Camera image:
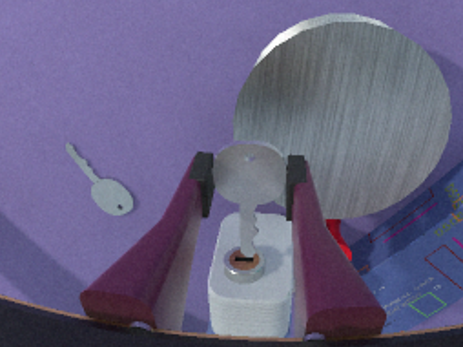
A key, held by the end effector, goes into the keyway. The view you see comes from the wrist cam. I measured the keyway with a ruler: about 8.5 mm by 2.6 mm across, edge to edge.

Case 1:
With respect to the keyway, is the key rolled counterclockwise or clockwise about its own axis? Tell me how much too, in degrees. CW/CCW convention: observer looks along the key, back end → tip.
Hard to tell from this view: somewhere between 11° clockwise and 25° counterclockwise. A closer look or another angle would help.
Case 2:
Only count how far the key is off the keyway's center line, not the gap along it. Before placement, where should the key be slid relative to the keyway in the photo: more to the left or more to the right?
It should be slid more to the left.
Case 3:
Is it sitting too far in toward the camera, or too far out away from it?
Too far in toward the camera
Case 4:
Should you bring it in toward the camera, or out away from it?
Out away from it
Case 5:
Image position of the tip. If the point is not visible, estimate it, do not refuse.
(249, 255)
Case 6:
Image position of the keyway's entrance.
(244, 259)
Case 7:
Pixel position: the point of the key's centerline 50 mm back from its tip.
(249, 160)
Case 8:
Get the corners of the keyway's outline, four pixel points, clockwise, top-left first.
(235, 256), (253, 258), (253, 262), (234, 260)
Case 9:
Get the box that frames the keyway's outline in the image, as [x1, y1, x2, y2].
[234, 256, 253, 262]
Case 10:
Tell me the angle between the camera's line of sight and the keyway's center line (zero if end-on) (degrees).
44°
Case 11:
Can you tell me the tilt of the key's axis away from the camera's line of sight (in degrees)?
44°
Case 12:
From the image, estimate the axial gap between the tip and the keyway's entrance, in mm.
5.7 mm
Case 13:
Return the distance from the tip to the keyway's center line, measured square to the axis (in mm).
3.9 mm
